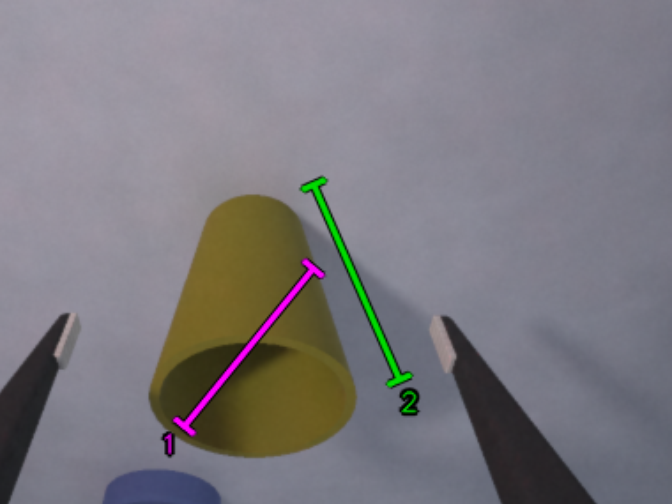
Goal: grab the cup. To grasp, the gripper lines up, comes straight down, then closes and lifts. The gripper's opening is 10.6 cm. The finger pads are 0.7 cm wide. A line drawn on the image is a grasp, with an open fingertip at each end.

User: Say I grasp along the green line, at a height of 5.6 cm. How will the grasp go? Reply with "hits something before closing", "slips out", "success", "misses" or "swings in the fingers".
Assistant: misses
